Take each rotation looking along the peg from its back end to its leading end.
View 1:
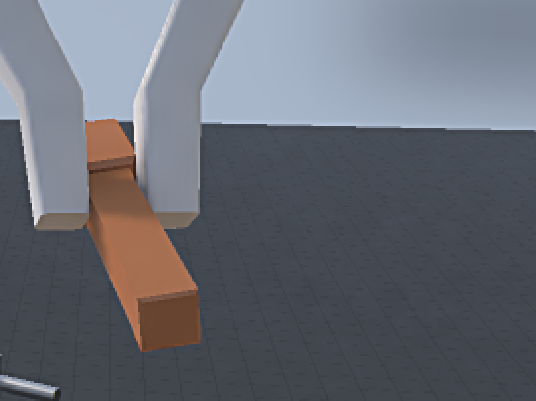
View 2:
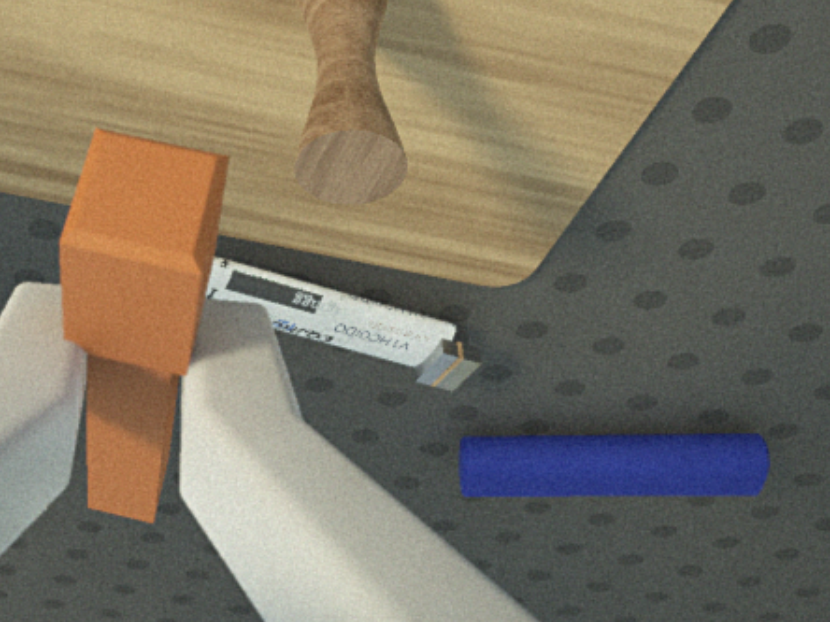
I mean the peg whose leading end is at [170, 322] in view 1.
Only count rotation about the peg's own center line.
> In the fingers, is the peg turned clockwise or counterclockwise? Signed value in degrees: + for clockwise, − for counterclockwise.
9

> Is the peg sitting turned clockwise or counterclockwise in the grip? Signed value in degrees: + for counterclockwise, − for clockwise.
-9
